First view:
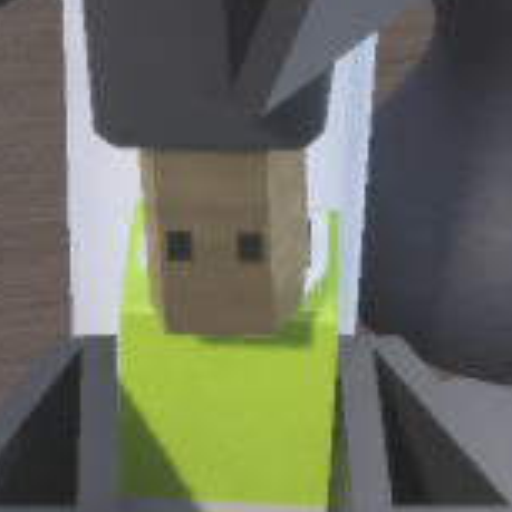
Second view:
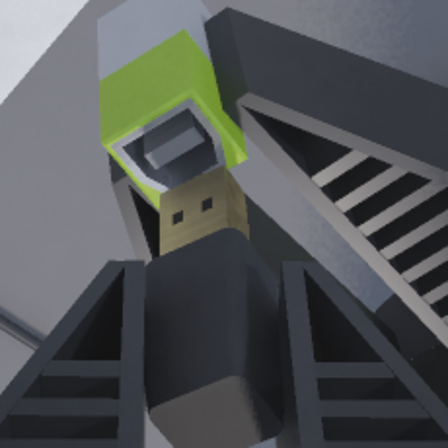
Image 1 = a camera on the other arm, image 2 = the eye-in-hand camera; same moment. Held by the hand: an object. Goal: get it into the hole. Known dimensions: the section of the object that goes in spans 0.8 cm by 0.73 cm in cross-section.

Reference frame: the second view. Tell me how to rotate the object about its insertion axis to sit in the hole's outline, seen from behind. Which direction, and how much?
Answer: Counterclockwise, 3 degrees
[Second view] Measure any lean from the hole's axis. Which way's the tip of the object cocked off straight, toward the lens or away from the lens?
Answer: Toward
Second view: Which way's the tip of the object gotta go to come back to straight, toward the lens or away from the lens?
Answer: Away
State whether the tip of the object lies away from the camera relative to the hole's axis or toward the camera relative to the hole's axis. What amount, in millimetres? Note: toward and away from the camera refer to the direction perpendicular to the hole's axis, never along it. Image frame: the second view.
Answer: Away, 5.8 mm
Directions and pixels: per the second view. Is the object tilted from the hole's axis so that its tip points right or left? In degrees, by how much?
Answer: Right, 3°
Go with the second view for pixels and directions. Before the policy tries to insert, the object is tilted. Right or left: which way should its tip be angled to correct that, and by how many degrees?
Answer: Left, 3 degrees
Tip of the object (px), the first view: (227, 298)
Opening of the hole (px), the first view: (233, 254)
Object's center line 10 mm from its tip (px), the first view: (218, 135)
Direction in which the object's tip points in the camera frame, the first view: [0.06, 0.82, 0.57]
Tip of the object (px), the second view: (208, 200)
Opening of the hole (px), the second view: (175, 152)
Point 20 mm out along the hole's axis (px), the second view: (186, 267)
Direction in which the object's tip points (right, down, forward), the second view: [0.00, -0.65, 0.76]
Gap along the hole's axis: 1.5 mm
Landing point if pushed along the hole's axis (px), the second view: (207, 192)
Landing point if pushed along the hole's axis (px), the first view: (226, 322)
